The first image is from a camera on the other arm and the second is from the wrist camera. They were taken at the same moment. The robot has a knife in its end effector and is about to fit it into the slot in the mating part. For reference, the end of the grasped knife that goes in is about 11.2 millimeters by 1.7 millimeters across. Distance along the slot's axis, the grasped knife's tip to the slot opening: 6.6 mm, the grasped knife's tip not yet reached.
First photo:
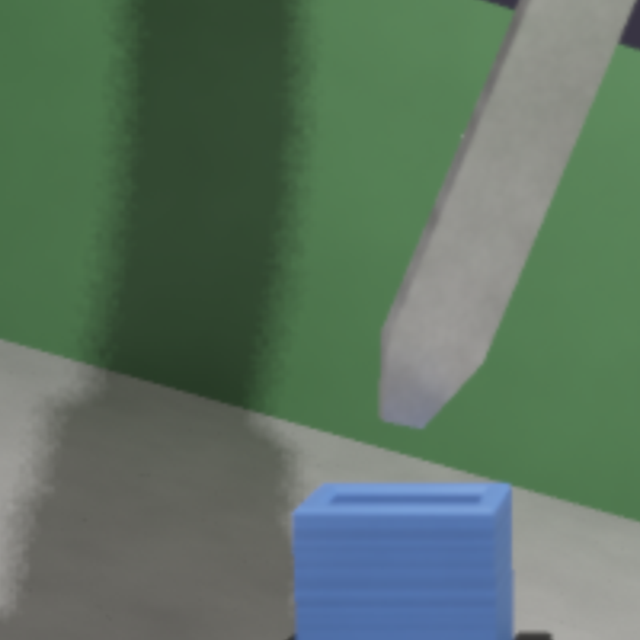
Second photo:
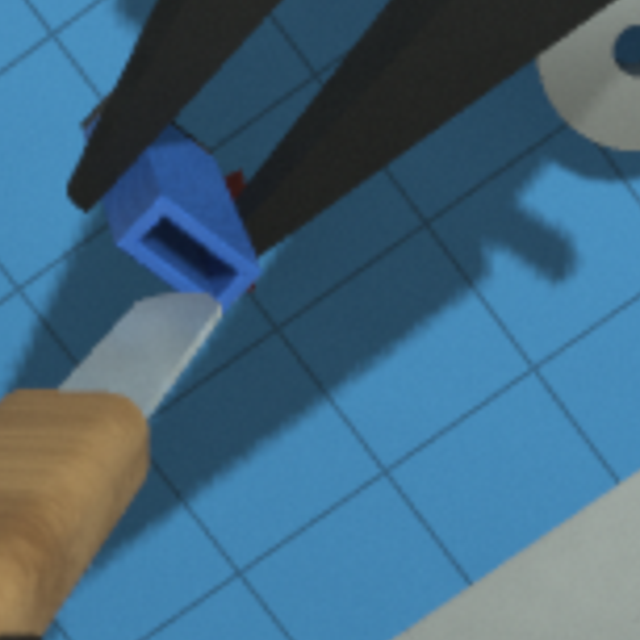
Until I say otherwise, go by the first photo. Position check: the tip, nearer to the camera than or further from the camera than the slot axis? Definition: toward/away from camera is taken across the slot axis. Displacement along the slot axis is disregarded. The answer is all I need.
further
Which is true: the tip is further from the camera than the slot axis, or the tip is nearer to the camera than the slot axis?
further
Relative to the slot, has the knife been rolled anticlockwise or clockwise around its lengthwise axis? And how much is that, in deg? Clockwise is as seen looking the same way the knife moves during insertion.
42° anticlockwise
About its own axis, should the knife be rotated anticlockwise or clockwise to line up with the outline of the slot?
clockwise
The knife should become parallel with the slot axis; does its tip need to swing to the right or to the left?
right
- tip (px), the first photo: (401, 423)
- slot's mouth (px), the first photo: (404, 495)
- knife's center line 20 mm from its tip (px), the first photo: (479, 236)
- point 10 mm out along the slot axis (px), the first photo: (401, 394)
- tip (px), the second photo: (190, 295)
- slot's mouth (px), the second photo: (190, 260)
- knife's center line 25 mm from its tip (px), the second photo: (153, 340)
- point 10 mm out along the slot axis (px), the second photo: (201, 292)
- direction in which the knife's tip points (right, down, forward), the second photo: [0.09, -0.11, 0.99]
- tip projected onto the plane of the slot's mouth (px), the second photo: (183, 274)
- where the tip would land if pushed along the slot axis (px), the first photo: (403, 489)
